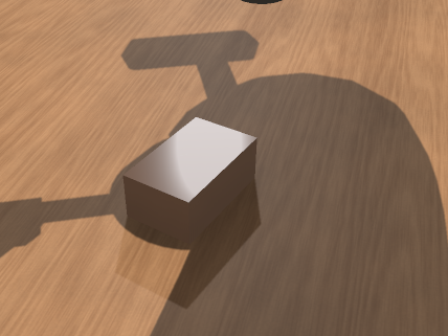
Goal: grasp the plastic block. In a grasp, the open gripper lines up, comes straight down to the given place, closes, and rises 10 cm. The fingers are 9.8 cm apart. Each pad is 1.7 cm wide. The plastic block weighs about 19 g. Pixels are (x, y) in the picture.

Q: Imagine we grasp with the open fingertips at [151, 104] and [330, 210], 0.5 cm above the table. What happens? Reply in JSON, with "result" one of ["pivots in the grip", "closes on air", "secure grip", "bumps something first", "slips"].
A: {"result": "slips"}
